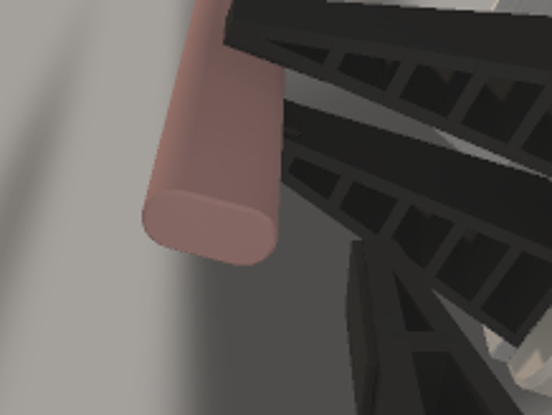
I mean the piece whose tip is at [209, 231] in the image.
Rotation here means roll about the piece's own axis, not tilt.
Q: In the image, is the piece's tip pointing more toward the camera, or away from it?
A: Toward
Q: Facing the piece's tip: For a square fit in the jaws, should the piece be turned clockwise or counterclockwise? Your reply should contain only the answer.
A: Clockwise
